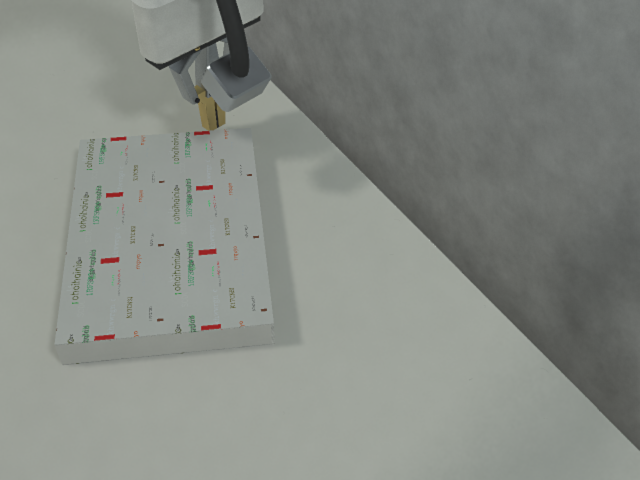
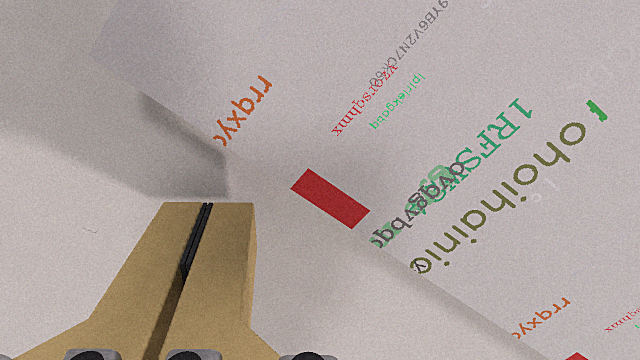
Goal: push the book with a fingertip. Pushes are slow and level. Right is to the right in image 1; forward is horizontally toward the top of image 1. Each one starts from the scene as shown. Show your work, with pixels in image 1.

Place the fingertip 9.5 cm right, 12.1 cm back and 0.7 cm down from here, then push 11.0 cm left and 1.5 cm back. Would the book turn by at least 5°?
Center of mass: (168, 232)
Path: (318, 226) to (179, 238)
The line of the push goes through the center of mass.
That leaves almost no lever to turn it.
Answer: No

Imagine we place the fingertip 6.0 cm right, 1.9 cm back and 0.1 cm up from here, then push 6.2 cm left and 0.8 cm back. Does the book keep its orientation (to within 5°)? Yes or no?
Center of mass: (168, 232)
Path: (279, 137) to (208, 142)
Looking along the push, its line passes 10.6 cm right of the center of mass.
Pushing on the right turns it counterclockwise.
Answer: No
